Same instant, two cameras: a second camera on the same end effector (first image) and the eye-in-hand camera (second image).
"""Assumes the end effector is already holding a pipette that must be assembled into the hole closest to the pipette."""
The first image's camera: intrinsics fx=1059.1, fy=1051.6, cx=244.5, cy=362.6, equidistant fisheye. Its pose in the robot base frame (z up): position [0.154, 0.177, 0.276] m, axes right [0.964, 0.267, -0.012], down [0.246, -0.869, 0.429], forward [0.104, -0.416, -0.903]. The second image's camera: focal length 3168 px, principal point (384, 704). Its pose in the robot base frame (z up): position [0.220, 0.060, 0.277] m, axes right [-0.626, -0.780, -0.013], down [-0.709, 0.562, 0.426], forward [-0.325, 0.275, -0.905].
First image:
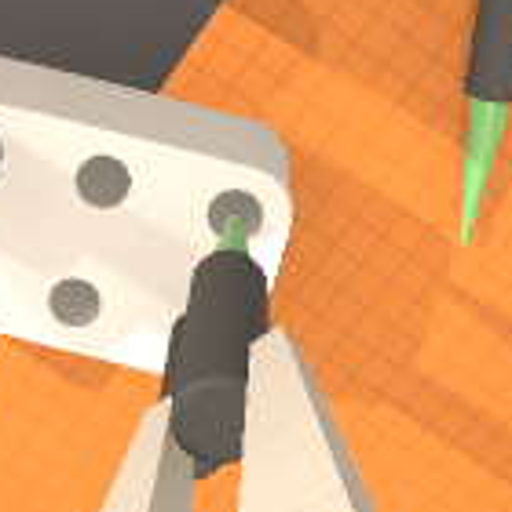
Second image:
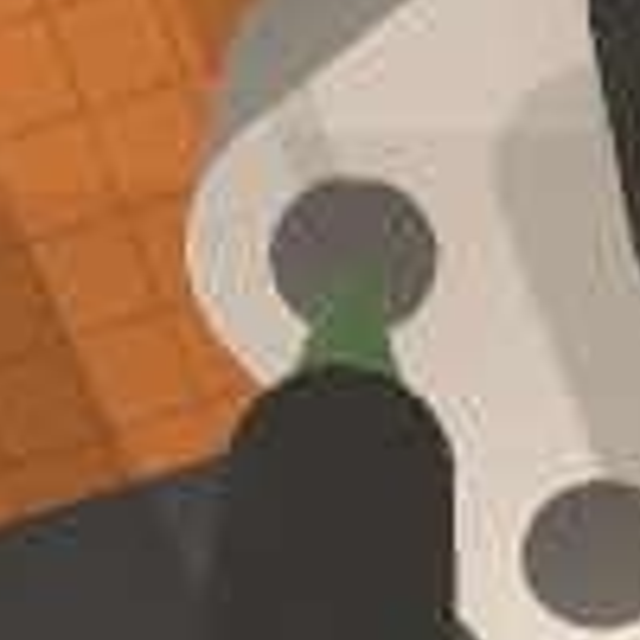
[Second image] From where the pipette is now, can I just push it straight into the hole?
Yes. It's lined up and straight, so push it straight in.
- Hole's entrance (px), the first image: (235, 215)
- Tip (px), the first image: (234, 217)
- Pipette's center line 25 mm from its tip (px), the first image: (231, 255)
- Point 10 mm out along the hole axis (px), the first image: (234, 229)
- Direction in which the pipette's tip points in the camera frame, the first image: [0.01, -0.43, 0.90]
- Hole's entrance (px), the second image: (354, 257)
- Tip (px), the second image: (354, 270)
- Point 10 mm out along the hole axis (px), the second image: (350, 299)
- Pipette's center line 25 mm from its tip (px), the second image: (346, 383)
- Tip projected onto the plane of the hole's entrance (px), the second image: (355, 261)
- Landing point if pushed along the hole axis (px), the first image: (234, 214)
